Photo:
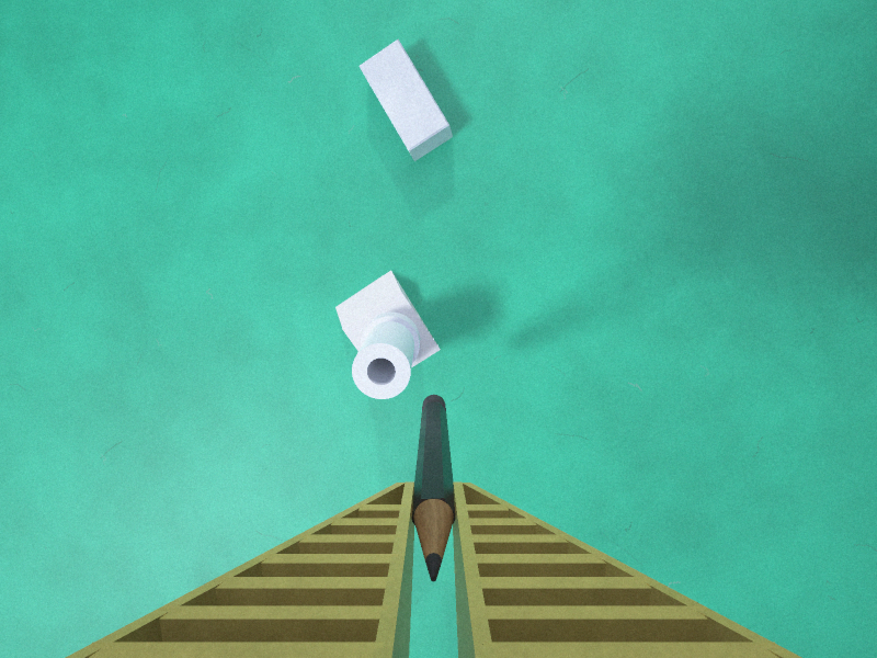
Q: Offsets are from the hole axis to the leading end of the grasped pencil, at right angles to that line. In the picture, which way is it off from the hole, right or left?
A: right
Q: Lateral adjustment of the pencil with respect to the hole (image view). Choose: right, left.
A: Left
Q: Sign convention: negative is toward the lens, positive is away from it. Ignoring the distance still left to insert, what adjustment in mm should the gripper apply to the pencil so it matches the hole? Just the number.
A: -9
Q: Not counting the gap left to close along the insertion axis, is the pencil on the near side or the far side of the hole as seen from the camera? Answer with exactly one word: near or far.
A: far
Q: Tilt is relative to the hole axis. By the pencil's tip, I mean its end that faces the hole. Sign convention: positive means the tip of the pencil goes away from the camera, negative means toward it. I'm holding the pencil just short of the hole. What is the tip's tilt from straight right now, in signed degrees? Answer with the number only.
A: 9
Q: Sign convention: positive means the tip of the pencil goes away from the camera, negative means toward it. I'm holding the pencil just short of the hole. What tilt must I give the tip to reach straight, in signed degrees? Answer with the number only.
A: -9
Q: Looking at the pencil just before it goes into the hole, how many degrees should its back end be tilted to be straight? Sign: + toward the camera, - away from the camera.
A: -9°
